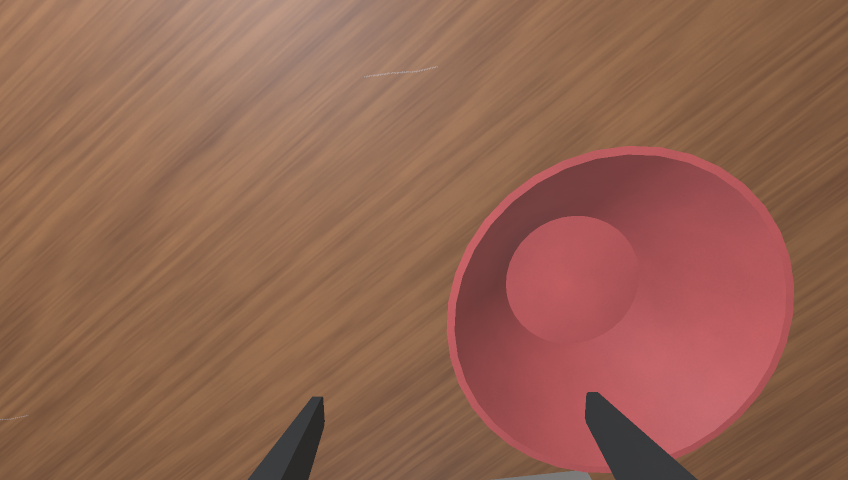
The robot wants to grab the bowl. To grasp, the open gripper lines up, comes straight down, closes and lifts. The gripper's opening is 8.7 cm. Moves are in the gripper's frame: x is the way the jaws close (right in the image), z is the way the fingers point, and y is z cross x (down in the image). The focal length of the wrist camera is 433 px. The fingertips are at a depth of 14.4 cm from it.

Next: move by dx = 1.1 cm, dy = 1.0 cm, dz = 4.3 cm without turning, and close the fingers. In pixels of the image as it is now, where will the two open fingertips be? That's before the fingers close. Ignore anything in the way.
[373, 372] and [573, 369]

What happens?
The fingers miss it, and close on air.
